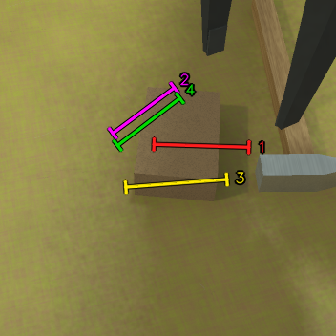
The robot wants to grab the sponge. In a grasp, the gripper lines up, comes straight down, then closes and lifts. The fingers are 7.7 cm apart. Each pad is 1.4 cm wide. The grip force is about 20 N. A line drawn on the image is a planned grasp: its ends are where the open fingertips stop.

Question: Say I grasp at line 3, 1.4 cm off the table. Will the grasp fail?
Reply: No.
